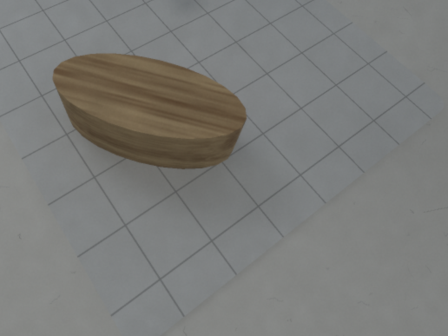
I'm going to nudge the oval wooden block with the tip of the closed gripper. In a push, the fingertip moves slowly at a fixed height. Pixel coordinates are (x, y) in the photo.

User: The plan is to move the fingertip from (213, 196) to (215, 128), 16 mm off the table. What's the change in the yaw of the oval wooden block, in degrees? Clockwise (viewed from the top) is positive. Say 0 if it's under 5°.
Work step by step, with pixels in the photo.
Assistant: In the photo, it goes mostly up.
The center of mass is at (149, 113).
The push's line passes right of the center of mass.
Pushing up, right of the center of mass, turns it counterclockwise.
Answer: -36
